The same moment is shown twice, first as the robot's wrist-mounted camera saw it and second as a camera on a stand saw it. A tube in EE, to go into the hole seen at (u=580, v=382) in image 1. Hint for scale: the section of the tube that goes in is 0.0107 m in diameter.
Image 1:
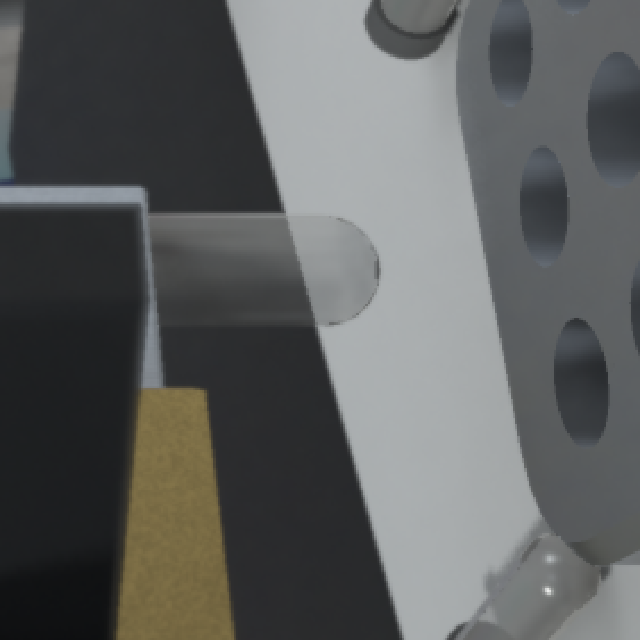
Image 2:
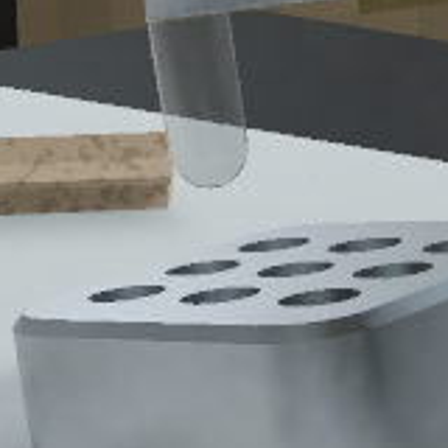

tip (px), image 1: (378, 270)
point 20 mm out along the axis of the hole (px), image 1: (359, 384)
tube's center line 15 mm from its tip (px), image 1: (222, 270)
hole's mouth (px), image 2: (319, 297)
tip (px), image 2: (214, 186)
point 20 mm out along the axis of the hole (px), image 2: (301, 146)
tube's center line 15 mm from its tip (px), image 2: (196, 72)
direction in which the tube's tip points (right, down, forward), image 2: [0.15, 0.91, 0.38]
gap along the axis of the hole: 0.0156 m
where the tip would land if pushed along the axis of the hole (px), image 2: (229, 302)
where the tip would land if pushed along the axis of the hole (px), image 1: (538, 269)
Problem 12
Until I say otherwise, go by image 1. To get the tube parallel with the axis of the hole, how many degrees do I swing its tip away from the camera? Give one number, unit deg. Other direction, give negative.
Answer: 2
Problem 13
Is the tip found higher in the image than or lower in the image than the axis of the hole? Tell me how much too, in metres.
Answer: 0.0104 m higher
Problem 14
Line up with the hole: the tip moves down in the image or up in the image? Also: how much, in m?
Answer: 0.0104 m down
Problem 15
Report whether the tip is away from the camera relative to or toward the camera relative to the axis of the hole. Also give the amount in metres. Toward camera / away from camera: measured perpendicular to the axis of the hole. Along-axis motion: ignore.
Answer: 0.0079 m away
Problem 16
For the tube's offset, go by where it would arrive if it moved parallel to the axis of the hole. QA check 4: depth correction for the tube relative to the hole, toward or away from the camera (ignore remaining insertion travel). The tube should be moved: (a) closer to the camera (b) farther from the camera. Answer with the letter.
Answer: a
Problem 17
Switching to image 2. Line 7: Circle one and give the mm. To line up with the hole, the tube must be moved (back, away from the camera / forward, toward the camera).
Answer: Forward, toward the camera, 4.8 mm
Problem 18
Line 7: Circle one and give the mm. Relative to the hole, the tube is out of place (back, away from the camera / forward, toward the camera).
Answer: Back, away from the camera, 4.8 mm
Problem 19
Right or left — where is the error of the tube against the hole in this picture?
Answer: Left
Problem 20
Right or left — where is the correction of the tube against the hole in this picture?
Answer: Right
